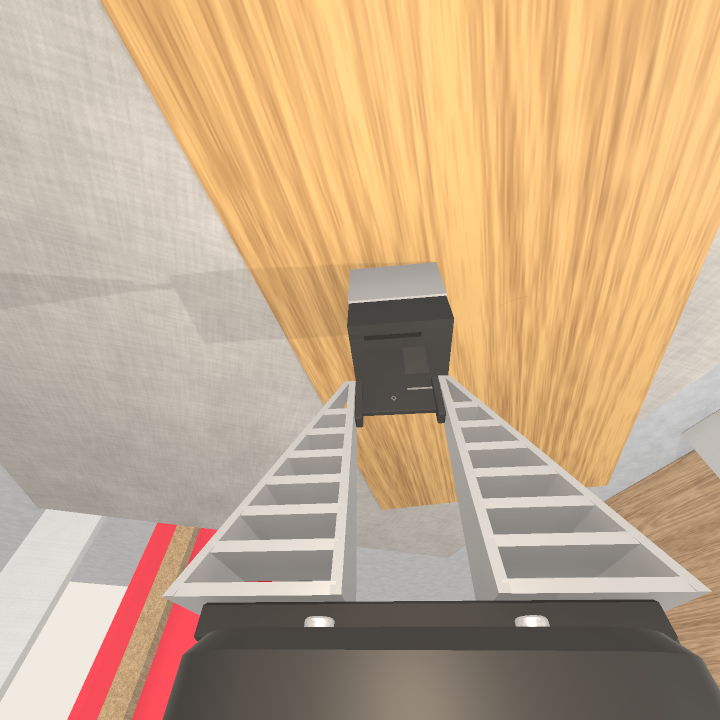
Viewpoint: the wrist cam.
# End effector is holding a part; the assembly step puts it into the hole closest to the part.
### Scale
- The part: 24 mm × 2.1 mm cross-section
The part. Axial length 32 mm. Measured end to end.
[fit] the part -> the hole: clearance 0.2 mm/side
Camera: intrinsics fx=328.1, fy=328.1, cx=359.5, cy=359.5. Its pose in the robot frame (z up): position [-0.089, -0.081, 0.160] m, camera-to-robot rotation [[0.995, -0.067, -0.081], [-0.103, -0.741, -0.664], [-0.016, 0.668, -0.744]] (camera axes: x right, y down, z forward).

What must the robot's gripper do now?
It's lined up and straight, so slide it straight in.

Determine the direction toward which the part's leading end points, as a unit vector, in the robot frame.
[0.01, 0.00, -1.00]

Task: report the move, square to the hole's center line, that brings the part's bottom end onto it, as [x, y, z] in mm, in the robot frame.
[0.0, 0.0, 0.0]

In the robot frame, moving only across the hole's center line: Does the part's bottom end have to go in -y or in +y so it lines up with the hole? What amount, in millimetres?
0.0 mm

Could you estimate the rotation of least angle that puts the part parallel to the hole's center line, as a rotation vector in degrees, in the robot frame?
[0, 0, 0]

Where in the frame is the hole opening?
[392, 336]

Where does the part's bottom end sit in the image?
[393, 349]

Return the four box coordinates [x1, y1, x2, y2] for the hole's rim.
[363, 331, 421, 340]

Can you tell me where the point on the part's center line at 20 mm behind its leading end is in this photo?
[396, 386]

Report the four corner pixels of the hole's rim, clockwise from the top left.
[363, 336], [421, 331], [421, 336], [364, 340]

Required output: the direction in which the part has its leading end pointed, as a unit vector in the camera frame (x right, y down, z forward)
[0.02, -0.67, 0.74]

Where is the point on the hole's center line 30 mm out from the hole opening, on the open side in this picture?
[397, 388]

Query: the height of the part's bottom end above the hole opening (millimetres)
8.9 mm

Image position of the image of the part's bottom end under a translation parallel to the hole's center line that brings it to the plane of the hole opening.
[392, 336]
